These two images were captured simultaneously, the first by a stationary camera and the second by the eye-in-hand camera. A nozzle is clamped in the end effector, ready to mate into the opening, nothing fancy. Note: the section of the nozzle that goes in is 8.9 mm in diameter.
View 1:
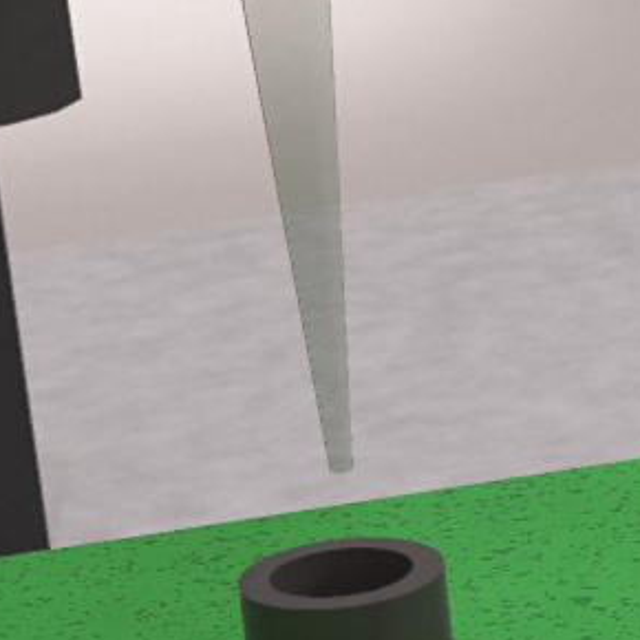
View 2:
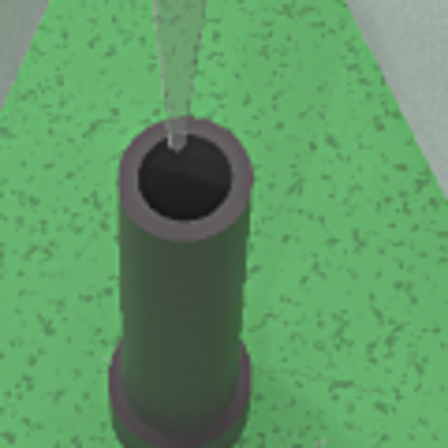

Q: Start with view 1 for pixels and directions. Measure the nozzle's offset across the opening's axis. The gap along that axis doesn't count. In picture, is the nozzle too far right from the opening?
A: Yes

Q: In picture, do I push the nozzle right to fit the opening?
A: No

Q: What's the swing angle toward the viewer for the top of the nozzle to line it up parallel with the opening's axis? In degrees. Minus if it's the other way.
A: 0
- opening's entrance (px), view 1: [341, 572]
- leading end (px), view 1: [341, 469]
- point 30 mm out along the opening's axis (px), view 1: [296, 187]
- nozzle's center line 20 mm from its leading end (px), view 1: [311, 211]
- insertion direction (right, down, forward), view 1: [0.12, 0.95, 0.29]
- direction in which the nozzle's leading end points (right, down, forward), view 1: [0.12, 0.95, 0.29]
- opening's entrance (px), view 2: [185, 177]
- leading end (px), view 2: [176, 143]
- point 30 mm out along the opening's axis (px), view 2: [188, 37]
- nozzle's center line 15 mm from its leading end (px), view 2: [178, 73]
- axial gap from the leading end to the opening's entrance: 7.9 mm
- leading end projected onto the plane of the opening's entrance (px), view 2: [176, 177]
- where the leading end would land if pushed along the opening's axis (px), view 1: [352, 568]

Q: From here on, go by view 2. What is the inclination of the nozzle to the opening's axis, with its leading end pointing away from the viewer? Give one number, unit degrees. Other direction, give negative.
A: 0
